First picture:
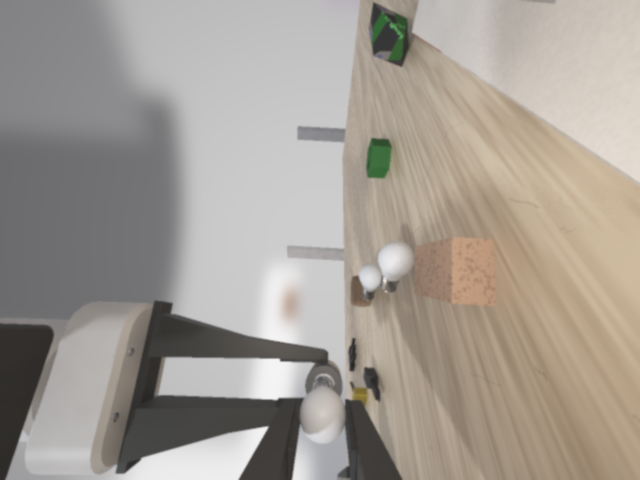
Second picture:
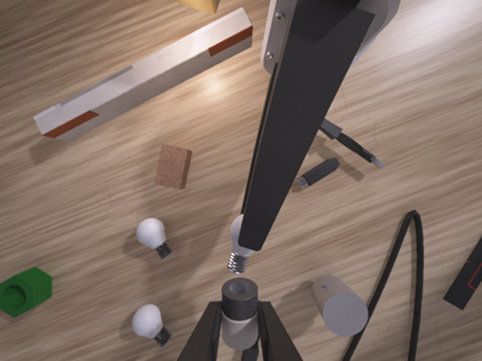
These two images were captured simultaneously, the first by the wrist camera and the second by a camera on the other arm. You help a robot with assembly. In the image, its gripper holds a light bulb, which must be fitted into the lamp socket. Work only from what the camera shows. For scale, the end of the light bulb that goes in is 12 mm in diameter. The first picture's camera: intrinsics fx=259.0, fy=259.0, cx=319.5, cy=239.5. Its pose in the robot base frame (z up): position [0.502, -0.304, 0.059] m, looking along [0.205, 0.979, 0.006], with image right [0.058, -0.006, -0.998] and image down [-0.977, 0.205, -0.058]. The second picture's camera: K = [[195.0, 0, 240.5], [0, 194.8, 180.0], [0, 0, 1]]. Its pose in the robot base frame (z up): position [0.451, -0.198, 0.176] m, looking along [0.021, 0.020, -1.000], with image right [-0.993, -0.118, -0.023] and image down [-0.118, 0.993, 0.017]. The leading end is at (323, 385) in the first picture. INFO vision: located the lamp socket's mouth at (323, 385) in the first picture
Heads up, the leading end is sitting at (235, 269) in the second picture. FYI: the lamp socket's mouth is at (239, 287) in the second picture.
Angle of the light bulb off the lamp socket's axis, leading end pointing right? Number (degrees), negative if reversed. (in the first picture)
-1

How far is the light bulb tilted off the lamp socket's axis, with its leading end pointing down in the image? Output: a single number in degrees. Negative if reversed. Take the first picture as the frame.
-18

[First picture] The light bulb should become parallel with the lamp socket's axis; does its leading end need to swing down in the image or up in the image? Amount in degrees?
down, 18°

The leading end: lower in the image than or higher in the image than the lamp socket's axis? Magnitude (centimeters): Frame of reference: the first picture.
higher, 0.27 cm

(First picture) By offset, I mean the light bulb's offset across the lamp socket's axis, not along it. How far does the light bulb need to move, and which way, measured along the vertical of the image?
2.7 mm toward the bottom

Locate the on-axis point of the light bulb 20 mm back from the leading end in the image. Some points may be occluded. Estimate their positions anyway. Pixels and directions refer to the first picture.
(322, 406)

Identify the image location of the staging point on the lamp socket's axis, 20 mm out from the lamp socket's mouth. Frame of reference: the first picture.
(322, 393)

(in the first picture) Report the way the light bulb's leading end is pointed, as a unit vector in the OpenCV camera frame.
[0.02, 0.02, 1.00]

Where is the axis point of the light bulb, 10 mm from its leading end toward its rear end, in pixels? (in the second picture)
(240, 254)

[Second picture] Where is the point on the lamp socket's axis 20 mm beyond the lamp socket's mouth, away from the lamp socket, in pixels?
(239, 257)

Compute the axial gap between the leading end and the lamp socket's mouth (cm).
1.23 cm

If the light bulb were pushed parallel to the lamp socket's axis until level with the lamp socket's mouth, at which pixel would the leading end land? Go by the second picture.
(235, 287)

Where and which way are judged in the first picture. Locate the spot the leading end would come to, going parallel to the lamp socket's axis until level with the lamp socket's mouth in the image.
(323, 380)
